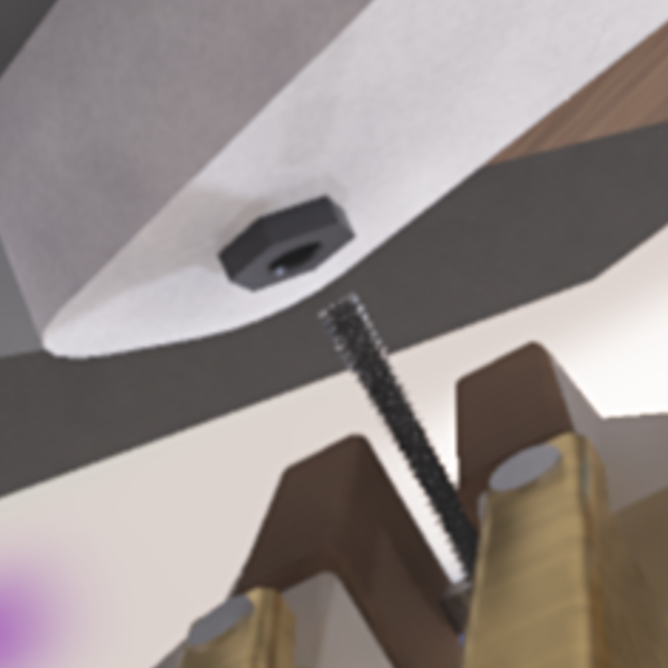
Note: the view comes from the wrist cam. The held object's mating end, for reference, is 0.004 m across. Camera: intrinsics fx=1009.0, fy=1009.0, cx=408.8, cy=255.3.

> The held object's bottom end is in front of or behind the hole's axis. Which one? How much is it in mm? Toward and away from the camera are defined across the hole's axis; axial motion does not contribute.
In front, 1 mm

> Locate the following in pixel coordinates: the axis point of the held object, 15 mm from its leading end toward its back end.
(418, 451)

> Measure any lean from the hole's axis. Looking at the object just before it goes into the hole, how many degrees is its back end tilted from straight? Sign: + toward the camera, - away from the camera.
-4°

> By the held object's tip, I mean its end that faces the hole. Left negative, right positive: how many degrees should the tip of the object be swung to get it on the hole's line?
3°

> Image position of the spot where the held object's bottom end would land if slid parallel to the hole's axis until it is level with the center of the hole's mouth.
(310, 249)

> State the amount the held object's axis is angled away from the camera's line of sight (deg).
80 degrees

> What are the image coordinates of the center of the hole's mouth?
(295, 258)

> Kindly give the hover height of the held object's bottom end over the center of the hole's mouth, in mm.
6 mm

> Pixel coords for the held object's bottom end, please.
(337, 304)

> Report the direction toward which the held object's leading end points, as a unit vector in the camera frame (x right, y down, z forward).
[-0.49, -0.85, 0.18]
